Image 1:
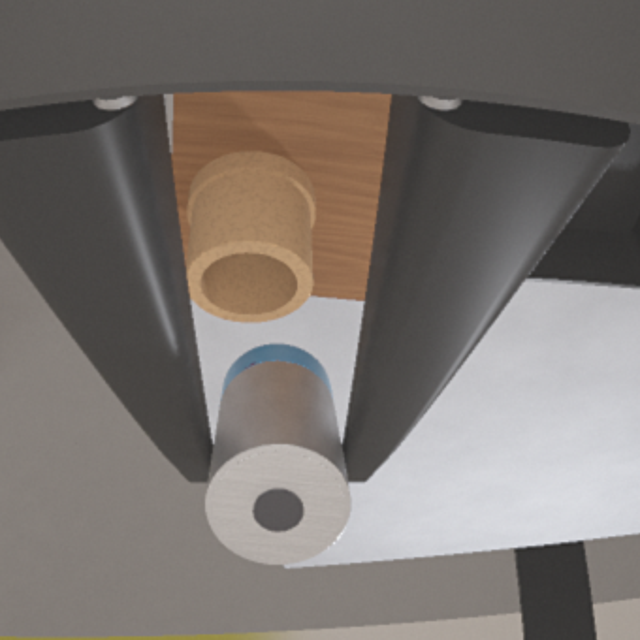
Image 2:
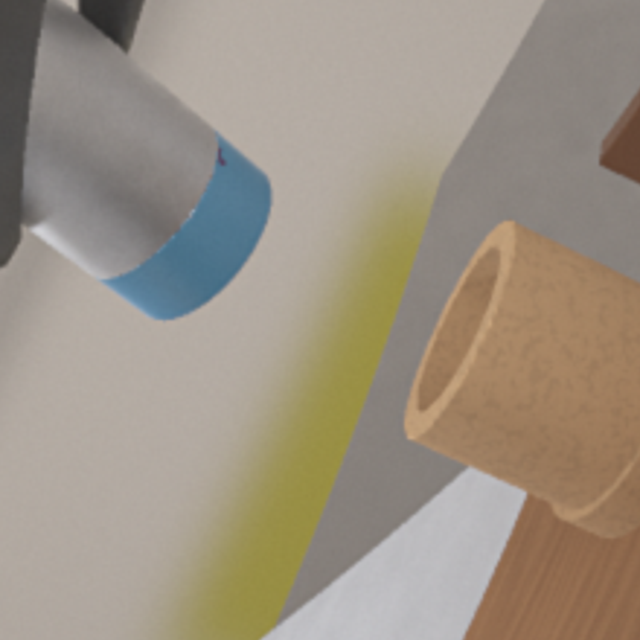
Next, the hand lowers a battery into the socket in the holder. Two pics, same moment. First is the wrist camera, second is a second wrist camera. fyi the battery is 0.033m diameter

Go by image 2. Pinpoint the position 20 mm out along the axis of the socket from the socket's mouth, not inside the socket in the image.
[365, 285]

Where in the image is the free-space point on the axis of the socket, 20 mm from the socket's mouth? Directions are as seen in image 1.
[247, 330]

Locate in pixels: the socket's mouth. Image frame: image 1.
[248, 285]

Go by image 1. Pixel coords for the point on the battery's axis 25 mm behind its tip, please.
[277, 433]

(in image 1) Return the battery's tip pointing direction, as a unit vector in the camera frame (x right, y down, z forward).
[-0.01, -0.52, 0.86]

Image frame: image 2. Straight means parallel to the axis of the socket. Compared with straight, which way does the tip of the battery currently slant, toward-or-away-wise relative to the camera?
Away from the camera

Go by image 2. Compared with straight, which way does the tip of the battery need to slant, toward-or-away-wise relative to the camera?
Toward the camera

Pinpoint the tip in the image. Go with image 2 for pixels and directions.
[203, 242]

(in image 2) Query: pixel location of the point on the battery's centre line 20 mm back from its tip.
[123, 178]

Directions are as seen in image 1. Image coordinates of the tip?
[276, 393]

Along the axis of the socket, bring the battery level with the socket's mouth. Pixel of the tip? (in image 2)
[457, 361]

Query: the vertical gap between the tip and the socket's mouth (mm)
51

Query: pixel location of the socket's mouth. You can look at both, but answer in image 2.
[458, 328]

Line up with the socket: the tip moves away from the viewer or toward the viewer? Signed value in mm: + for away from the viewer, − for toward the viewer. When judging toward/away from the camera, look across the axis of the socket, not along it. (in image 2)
12

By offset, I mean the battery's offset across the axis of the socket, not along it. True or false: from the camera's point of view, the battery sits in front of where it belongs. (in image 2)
True

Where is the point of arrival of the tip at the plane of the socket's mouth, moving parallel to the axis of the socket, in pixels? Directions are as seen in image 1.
[276, 267]

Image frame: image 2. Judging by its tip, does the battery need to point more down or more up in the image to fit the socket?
up

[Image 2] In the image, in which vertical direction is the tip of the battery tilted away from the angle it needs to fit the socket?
Down

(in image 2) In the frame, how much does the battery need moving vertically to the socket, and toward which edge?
5 mm, toward the top edge

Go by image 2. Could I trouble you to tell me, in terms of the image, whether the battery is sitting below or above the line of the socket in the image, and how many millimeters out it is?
Below, 5 mm
